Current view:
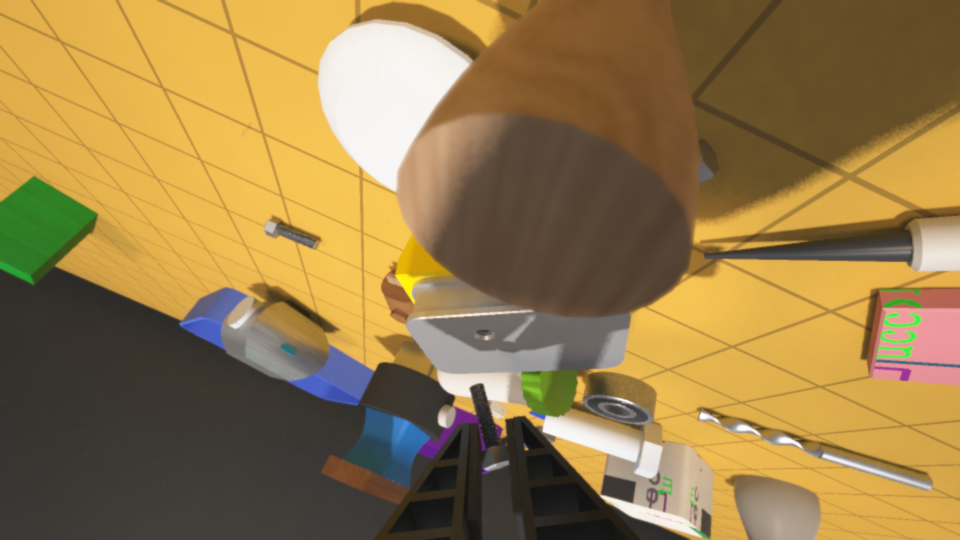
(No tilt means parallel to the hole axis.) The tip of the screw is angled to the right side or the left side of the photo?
It is angled to the left side.
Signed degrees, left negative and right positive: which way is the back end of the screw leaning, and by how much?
+18°
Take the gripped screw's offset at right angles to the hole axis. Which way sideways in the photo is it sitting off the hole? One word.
left
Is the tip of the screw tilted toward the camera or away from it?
toward
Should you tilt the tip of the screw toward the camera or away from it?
away
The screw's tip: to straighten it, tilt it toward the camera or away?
Away, by 3°.
